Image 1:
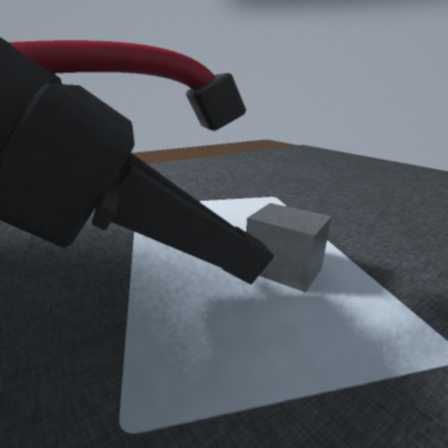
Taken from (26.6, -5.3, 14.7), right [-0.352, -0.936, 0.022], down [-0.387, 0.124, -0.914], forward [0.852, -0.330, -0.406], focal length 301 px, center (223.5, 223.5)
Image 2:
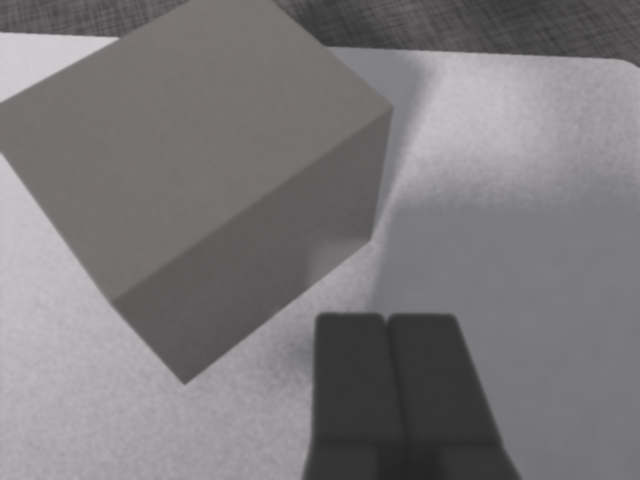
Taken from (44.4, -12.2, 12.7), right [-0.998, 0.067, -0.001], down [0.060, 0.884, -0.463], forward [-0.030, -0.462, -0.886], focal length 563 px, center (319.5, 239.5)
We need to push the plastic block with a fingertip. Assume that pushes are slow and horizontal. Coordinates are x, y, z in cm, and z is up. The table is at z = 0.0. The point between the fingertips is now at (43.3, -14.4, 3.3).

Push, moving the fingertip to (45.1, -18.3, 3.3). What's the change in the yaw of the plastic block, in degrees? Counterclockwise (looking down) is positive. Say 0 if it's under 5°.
10

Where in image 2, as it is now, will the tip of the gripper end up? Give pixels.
(268, 191)

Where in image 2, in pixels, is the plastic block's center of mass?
(210, 190)
